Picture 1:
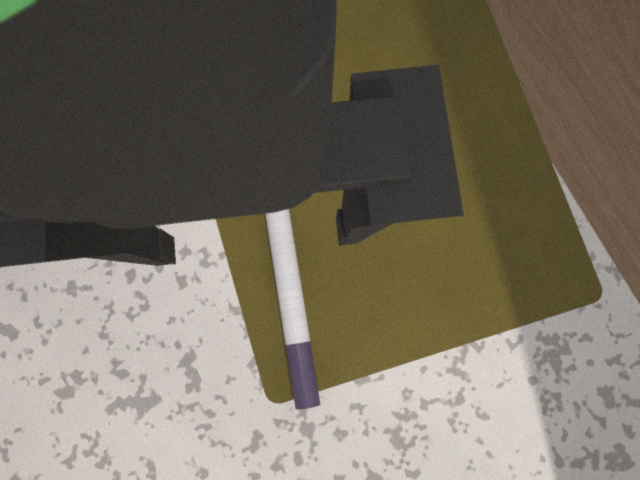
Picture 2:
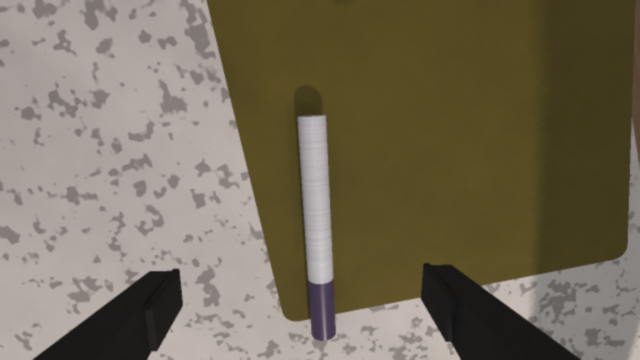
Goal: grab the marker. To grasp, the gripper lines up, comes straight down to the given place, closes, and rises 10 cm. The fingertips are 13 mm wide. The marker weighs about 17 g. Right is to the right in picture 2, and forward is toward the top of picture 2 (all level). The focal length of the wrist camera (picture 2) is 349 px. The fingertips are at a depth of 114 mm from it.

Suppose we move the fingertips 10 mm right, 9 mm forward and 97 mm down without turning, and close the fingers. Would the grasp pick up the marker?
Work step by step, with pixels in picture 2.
Open fingertips: (253, 185) and (385, 183)
Their height above the table: 7 mm
Way in: clear.
The fingers overlap it by 9 mm from their tips.
Width at the pads: 15 mm
Once gripped, the pads press on it head-on.
Weight: about 17 g
Center of mass: (318, 233), 30 mm horizontally from the middle of where it's gripped
The pads can hold that.
Answer: Yes.

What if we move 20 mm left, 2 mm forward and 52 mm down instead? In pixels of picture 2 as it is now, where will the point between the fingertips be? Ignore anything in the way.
(259, 223)

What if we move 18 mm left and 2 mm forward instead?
(247, 279)

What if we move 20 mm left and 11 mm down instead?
(247, 269)
